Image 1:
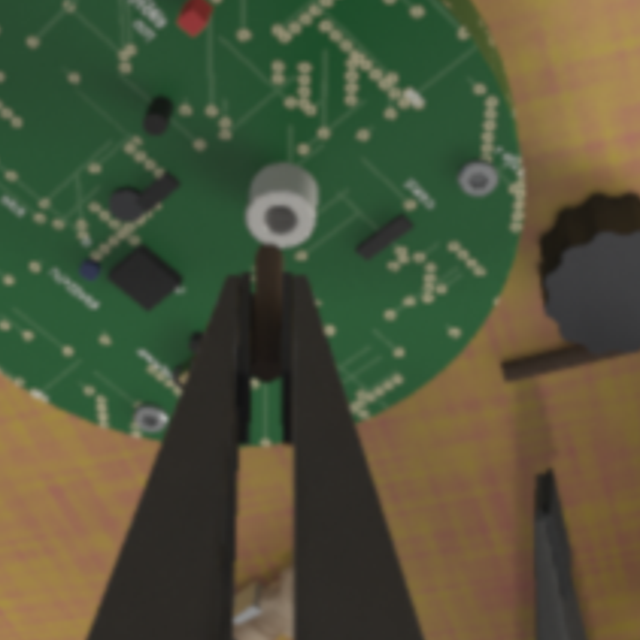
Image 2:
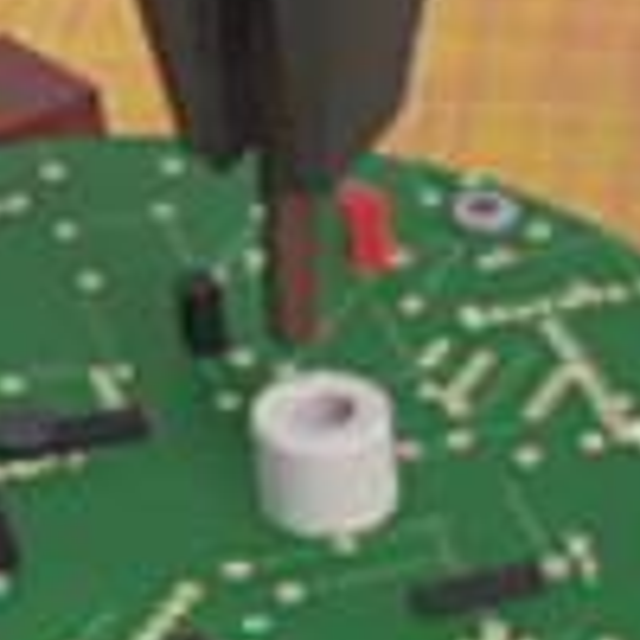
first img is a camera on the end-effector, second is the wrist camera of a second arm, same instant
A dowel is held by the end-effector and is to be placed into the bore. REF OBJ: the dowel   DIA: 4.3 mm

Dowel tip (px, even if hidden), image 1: [269, 248]
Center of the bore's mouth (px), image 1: [279, 219]
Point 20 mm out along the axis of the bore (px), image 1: [268, 292]
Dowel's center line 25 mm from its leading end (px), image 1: [266, 349]
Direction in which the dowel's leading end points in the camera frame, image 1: [0.00, -0.64, 0.77]
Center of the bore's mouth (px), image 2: [320, 408]
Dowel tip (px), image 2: [293, 344]
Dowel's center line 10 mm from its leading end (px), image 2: [288, 238]
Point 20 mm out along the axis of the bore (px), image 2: [295, 191]
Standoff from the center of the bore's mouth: 7 mm
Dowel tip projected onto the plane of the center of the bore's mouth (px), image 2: [301, 413]
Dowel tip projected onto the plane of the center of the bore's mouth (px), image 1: [273, 225]
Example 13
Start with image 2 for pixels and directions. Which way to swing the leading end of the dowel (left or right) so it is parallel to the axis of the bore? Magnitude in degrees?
Right, 3°
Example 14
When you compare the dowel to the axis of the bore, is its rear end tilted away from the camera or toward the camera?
Toward
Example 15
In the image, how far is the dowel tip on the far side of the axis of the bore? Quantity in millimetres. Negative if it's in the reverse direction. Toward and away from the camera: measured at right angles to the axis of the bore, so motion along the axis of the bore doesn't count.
0
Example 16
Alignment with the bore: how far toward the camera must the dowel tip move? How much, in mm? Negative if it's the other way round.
0
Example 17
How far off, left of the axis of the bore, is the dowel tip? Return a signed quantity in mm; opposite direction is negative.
2
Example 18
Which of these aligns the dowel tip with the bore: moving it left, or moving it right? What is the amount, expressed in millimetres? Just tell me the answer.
Right, 2 mm
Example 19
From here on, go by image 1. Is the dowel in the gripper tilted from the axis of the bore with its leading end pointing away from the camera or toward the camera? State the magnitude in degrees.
Toward, 1°
